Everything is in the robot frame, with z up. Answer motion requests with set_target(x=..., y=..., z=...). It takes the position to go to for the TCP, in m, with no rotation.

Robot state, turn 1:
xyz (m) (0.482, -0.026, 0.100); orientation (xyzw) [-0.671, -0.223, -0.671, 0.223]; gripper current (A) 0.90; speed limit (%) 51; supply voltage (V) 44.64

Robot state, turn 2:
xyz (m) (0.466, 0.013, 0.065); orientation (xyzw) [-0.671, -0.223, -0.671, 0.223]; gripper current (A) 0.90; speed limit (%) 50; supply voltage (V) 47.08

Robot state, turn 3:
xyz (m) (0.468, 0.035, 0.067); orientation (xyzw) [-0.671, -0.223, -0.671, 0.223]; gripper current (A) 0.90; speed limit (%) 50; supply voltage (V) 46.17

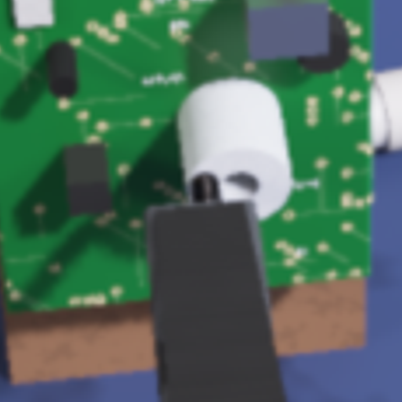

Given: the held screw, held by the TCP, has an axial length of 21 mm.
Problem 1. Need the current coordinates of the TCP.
(0.468, 0.035, 0.067)
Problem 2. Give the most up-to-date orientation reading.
[-0.671, -0.223, -0.671, 0.223]
